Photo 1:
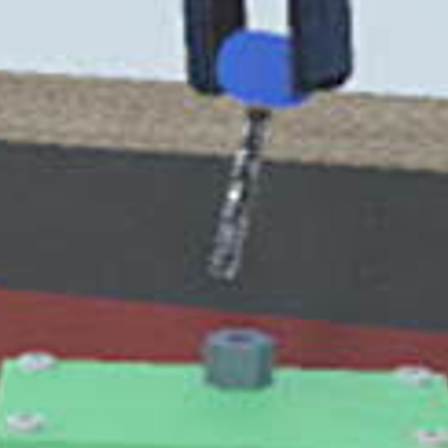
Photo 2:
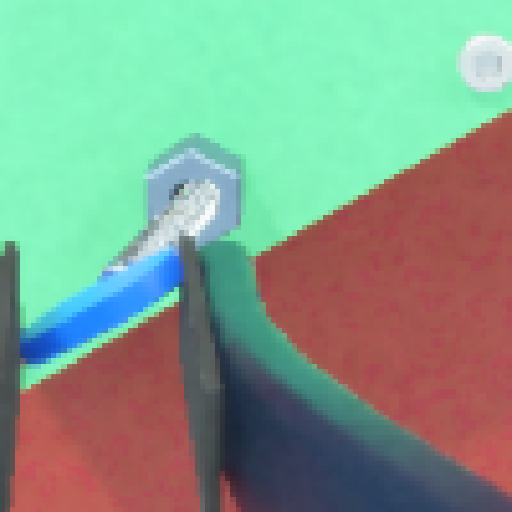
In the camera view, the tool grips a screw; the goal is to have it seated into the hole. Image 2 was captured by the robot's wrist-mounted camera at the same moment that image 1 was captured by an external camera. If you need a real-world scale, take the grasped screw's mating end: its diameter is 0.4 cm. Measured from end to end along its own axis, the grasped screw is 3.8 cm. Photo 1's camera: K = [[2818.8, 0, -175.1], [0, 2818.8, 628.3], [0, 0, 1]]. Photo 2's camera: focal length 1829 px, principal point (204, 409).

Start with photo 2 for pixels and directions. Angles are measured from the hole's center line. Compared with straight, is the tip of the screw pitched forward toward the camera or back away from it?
The tip is pitched forward toward the camera.
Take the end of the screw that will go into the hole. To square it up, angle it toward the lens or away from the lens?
Away from the lens
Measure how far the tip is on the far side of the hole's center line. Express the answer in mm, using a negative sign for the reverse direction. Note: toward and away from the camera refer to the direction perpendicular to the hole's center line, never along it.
-3.8
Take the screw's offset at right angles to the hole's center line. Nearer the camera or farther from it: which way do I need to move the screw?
Farther from it.
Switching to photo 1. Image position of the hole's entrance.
(240, 337)
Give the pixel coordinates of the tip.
(223, 272)
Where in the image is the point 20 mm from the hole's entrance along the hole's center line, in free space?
(247, 212)
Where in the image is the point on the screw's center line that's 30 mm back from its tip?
(264, 87)
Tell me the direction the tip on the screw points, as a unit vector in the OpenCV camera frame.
[-0.15, 0.89, 0.44]
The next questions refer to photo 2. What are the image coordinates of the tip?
(201, 199)
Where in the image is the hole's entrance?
(192, 202)
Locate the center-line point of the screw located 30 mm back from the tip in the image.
(111, 296)
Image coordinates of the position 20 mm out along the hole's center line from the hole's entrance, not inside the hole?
(175, 261)
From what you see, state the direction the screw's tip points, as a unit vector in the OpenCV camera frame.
[0.25, -0.37, 0.90]
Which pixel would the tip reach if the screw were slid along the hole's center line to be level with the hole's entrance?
(209, 170)
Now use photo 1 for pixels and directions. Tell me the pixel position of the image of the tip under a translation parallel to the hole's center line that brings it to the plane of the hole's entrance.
(219, 339)
